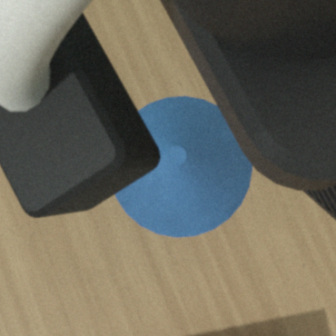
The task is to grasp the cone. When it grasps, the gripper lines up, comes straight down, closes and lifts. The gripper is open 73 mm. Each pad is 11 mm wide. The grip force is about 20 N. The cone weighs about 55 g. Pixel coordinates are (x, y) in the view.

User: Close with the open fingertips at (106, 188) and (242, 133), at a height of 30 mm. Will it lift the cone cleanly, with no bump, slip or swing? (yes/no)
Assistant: no
